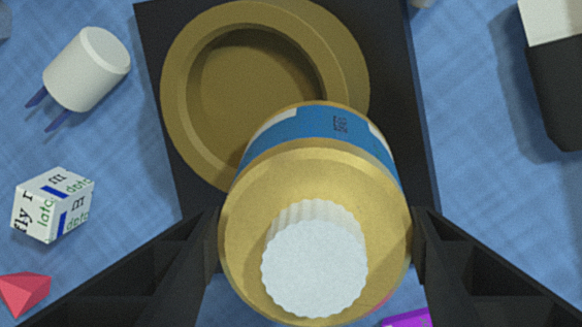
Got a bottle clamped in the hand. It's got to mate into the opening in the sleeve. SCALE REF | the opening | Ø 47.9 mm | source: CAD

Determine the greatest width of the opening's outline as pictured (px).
150 px
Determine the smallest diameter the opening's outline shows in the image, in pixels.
134 px
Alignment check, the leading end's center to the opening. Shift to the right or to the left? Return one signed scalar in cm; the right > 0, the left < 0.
-2.44
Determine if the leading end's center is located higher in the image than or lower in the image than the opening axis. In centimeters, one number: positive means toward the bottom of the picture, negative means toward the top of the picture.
1.82
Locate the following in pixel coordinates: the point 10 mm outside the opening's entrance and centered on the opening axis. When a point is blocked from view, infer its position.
(237, 111)
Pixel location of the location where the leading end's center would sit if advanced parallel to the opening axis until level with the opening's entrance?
(323, 165)
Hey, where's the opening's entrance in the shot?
(250, 103)
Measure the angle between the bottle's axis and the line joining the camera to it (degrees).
19°
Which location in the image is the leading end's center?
(317, 172)
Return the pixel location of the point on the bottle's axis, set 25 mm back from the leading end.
(316, 202)
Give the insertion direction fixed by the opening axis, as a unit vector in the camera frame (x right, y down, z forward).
[0.29, -0.21, 0.93]
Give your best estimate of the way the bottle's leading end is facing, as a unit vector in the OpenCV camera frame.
[0.00, -0.21, 0.98]
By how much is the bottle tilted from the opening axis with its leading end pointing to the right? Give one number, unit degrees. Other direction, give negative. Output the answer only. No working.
-17
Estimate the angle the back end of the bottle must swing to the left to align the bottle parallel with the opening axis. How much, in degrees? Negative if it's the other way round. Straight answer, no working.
17
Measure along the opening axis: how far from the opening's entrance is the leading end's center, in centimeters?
0.62 cm
